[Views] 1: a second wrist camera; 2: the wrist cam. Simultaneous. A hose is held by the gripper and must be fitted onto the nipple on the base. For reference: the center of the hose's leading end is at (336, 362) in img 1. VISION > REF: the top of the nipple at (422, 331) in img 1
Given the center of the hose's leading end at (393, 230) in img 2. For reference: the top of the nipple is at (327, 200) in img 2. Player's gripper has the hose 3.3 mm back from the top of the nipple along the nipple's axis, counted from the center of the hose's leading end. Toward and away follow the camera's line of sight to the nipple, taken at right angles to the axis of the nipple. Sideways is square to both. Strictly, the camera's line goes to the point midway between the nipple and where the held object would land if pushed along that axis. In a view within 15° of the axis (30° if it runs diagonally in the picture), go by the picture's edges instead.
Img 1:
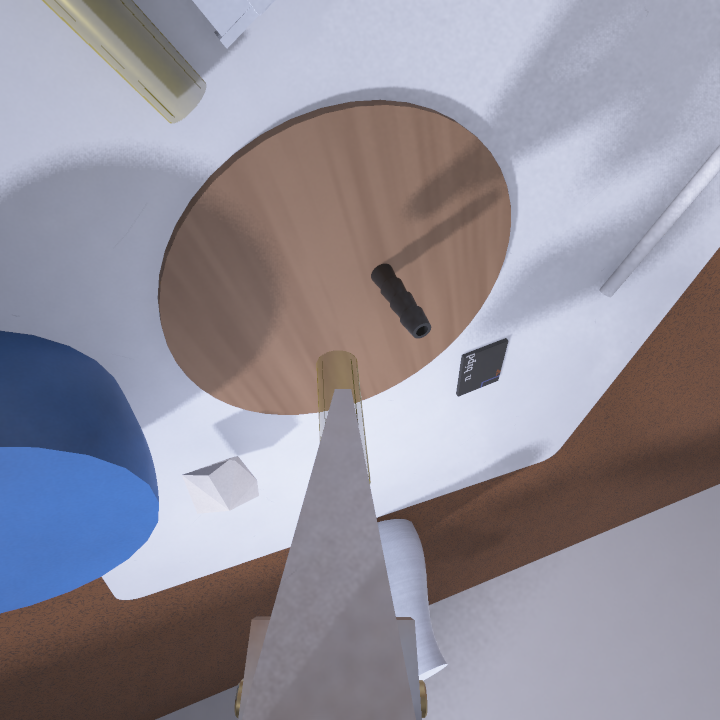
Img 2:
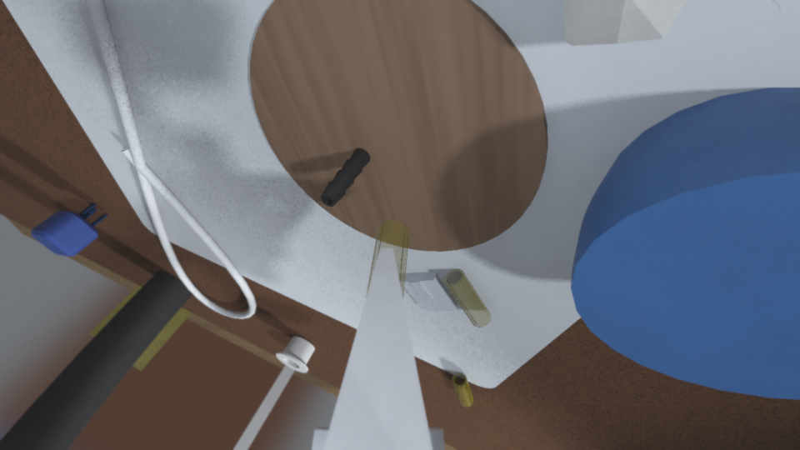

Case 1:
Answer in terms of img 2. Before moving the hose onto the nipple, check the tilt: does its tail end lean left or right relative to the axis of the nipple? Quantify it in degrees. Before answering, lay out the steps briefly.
Leading end at (393, 230)
10 mm back along its center line: (390, 252)
If it were straight, that would be at (382, 251)
The difference has a component of 7.5 px right
At about 2.96 px/mm, that's 7.5 / 2.96 = 2.5 mm
Its tail end leans asin(2.5 / 10) = 14° that way, so its leading end points left
Answer: Right, 14 deg
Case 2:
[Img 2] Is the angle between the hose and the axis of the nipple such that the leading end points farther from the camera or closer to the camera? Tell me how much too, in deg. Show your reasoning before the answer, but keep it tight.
Leading end at (393, 230)
10 mm back along its center line: (390, 252)
If it were straight, that would be at (382, 251)
The difference has a component of 2.7 px closer to the camera
At about 1.68 px/mm, that's 2.7 / 1.68 = 1.6 mm
Its tail end leans asin(1.6 / 10) = 9° that way, so its leading end points farther from the camera
Answer: Farther, 9 deg
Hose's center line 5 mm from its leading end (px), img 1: (338, 377)
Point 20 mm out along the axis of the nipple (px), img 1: (456, 379)
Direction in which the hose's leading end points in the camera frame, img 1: [-0.09, -0.77, 0.63]
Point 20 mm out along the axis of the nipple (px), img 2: (298, 238)
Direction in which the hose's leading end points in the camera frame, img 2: [0.09, -0.72, 0.69]
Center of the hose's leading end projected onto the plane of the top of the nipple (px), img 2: (397, 224)
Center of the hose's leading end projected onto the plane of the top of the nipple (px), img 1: (332, 354)
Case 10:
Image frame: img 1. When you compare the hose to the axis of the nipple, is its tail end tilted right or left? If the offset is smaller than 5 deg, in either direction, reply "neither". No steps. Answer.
Left
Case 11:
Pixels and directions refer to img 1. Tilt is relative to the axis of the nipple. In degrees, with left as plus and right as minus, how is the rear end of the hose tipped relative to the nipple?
+17°
